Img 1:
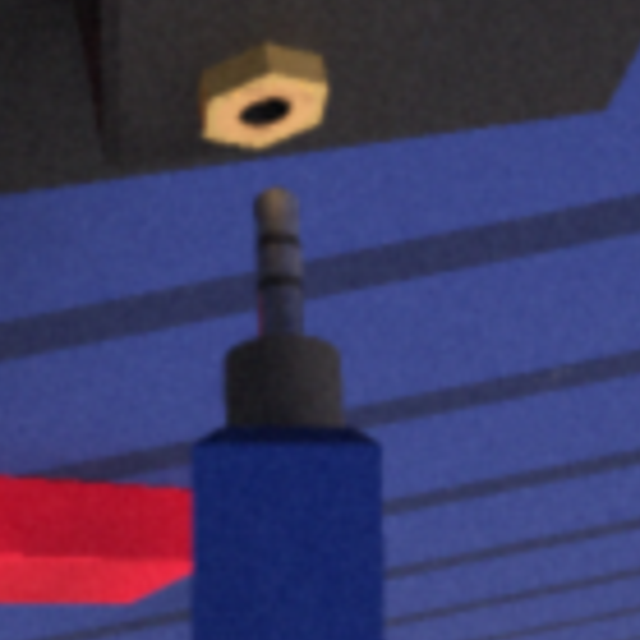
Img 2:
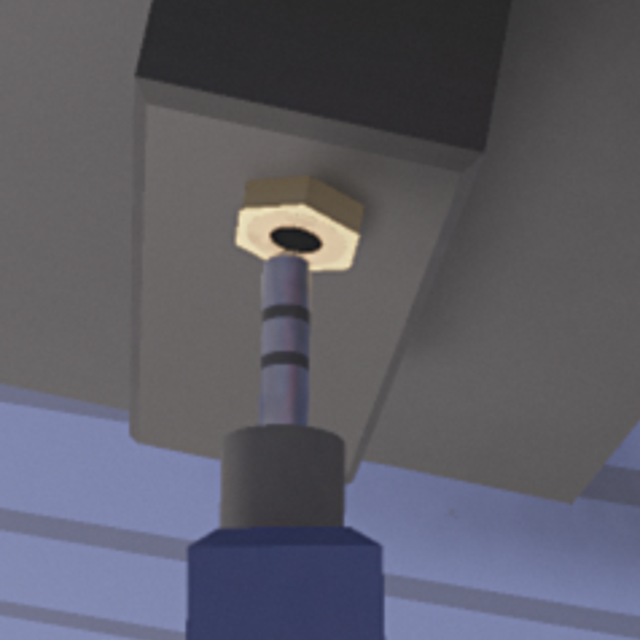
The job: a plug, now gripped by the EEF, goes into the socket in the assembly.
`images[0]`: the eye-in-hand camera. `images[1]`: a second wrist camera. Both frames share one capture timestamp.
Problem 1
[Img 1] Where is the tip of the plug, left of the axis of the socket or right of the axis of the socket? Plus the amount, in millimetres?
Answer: 0.6 mm left

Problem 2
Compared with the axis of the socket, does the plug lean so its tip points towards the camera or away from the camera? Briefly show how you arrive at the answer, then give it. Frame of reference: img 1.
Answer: If it were straight, the plug would be seen about 64° from end-on
It's seen about 59° from end-on
Its rear end leans 64 - 59 = 5° towards the camera, so its tip points away from the camera
Answer: away

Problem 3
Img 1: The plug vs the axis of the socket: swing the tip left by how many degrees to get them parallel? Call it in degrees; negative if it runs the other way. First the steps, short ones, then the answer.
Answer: Tip at x=276, y=195
10 mm back along its center line: x=280, y=311
If it were straight, that would be at x=301, y=312
The difference has a component of 20.5 px left
At about 13.12 px/mm, that's 20.5 / 13.12 = 1.6 mm
Its rear end leans asin(1.6 / 10) = 9° that way, so its tip points right
Answer: 9

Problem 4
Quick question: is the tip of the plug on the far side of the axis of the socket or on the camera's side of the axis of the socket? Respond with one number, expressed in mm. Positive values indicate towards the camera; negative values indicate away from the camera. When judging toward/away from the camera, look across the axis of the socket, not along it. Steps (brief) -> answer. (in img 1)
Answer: Img 1: tip at x=276, y=195, socket at x=265, y=112
Img 2: tip at x=287, y=258, socket at x=296, y=239
Let g be the gap along the axis, d the offset away from img 1's camera, and s the offset to the right in img 1
s ≈ -0.6 mm
In img 1 it looks 6.2 mm out along the axis: 0.87 g + 0.49 d = 6.2
In img 2 it looks 1.4 mm out along the axis: 0.88 g - 0.46 d + 0.09 s = 1.4
Solving: g = 4.3 mm, d = 5.0 mm
Answer: -5.0

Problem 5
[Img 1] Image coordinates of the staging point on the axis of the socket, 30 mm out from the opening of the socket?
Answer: x=347, y=485

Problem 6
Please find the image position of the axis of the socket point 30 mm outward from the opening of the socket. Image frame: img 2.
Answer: x=220, y=613

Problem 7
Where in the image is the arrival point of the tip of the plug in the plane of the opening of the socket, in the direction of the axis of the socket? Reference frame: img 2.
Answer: x=298, y=205

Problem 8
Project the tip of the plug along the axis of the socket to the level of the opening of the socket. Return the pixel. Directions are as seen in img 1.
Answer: x=265, y=145
